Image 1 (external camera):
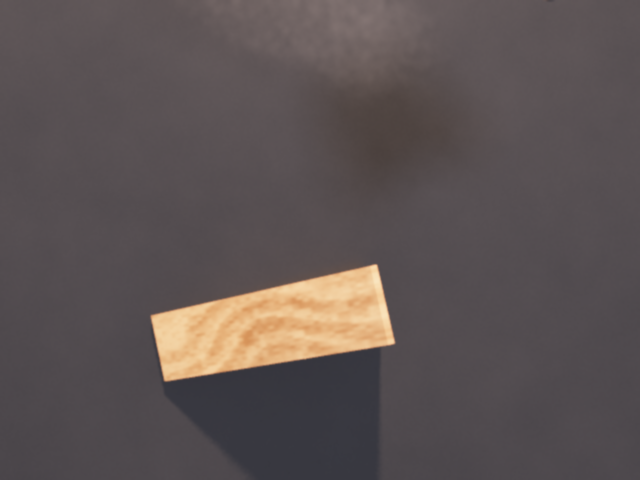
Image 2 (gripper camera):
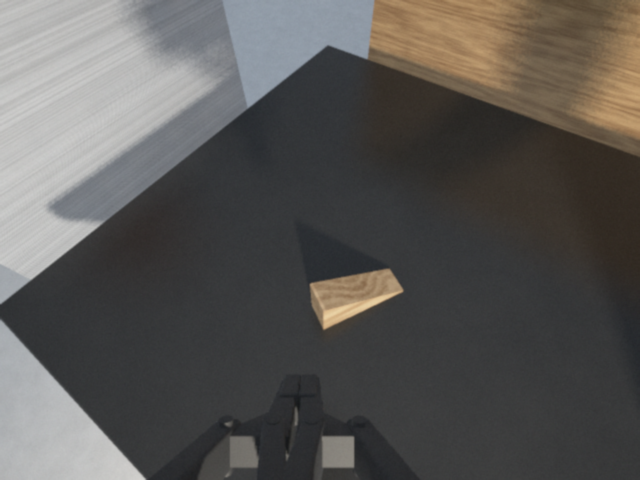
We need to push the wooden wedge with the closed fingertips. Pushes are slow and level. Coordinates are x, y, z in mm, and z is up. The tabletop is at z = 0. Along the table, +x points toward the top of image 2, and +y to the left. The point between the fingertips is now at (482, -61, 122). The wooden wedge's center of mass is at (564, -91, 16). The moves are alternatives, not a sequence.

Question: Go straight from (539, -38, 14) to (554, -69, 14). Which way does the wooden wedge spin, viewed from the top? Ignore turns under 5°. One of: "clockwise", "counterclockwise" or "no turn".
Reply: no turn

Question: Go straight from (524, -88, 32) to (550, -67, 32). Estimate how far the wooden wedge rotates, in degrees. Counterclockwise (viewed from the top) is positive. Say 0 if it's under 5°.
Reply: -21

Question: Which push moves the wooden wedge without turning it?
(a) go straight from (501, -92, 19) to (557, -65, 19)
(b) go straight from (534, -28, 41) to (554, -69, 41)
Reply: (b)
